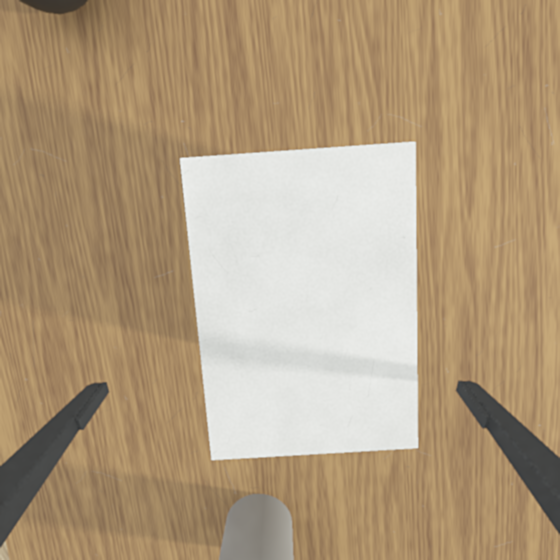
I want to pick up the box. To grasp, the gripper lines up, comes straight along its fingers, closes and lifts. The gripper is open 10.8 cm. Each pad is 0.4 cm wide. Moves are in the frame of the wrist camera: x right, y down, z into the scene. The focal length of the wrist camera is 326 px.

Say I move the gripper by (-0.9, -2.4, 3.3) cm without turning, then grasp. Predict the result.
It's held firmly, and lifts cleanly.
